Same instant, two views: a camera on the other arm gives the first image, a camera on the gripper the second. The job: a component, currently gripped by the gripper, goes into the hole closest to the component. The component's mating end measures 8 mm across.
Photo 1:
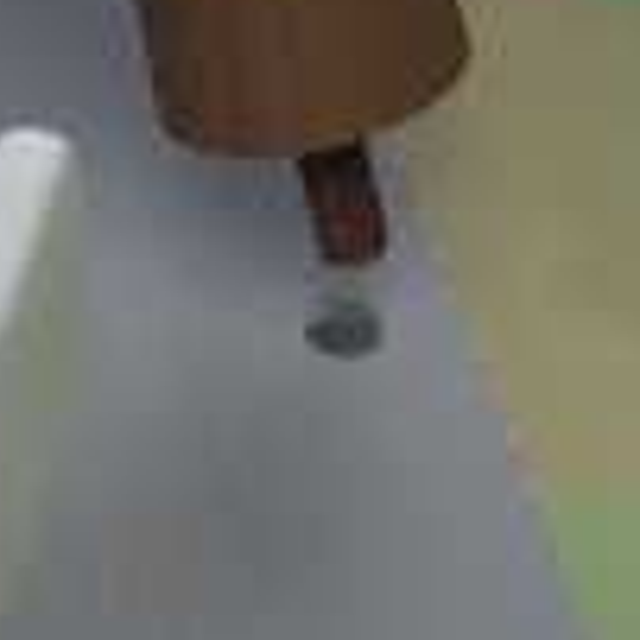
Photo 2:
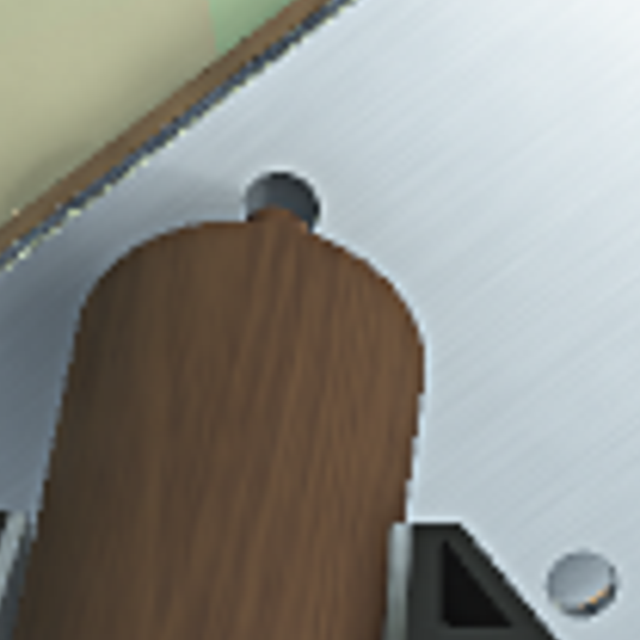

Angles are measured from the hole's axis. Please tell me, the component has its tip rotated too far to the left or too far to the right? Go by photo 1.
Too far to the right.
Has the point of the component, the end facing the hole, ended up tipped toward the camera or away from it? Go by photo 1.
Toward the camera
